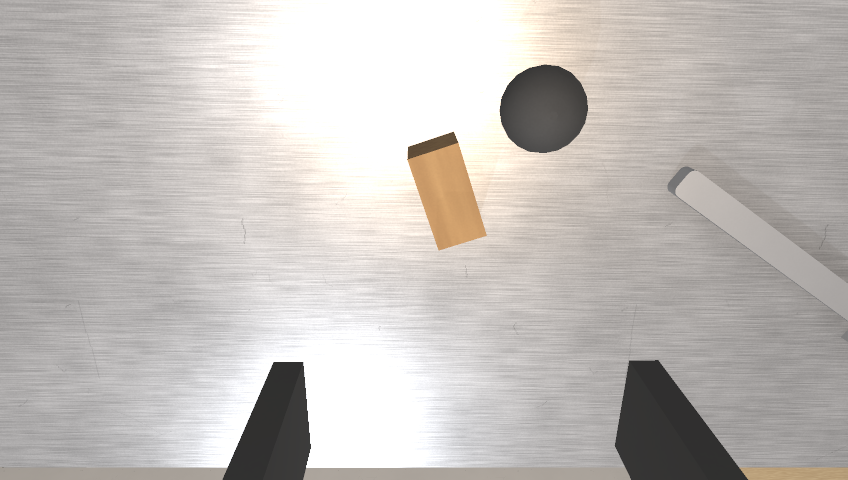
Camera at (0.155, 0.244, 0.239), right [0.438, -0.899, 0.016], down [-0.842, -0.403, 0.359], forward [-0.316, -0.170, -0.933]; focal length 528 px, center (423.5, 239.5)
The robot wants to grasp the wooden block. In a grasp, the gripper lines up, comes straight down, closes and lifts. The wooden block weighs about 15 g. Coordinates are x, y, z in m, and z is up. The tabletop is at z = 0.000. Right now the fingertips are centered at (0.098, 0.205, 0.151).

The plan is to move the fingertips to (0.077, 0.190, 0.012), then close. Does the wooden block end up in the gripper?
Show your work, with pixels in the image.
Open fingertips: (379, 252) and (514, 252)
Their height above the table: 0.012 m
Way in: clear.
The fingers overlap it by 0.015 m from their tips.
They meet a corner or a slope.
That's too steep for friction to hold.
Answer: No

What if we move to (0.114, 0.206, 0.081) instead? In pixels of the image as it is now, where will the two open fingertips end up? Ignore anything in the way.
(365, 219) and (564, 219)

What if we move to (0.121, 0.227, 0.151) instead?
(246, 263) and (592, 262)

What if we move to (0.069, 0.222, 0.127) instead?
(223, 404) and (470, 402)

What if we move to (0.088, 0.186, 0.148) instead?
(376, 459) and (663, 457)

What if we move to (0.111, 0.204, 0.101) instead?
(363, 256) and (585, 256)

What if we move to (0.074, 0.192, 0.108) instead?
(349, 384) and (560, 382)

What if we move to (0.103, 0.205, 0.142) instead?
(325, 356) and (616, 355)
